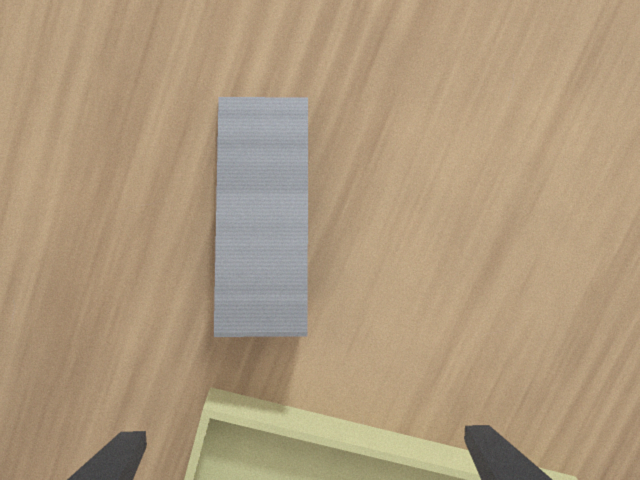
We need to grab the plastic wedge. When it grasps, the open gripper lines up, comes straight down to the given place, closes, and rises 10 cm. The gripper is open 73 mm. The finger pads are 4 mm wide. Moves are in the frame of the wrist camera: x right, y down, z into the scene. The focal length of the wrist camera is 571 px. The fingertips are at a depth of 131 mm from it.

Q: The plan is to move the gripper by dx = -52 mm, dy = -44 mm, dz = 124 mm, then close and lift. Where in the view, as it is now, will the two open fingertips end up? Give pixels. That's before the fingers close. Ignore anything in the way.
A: (113, 242) and (277, 241)

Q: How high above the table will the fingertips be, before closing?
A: 12 mm

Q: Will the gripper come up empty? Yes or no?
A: Yes
